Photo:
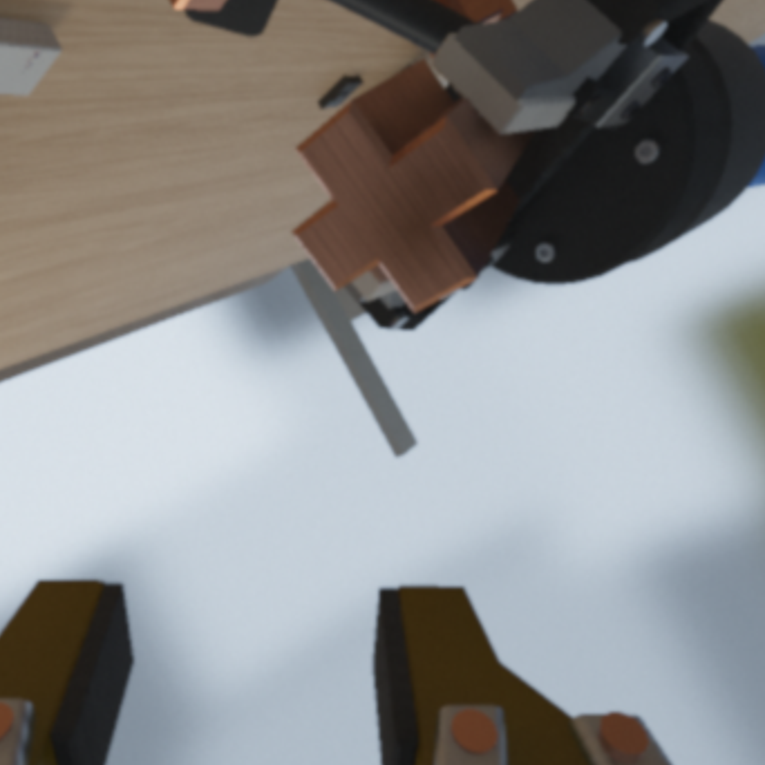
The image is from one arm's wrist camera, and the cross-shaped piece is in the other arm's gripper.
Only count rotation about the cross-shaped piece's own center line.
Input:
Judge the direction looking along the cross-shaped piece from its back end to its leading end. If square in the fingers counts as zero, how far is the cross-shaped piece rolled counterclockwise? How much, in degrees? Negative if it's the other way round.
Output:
18

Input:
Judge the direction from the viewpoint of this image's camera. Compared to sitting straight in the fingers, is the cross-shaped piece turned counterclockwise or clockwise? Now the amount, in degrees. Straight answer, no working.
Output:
clockwise, 18°

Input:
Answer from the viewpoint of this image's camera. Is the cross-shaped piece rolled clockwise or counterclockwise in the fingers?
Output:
clockwise
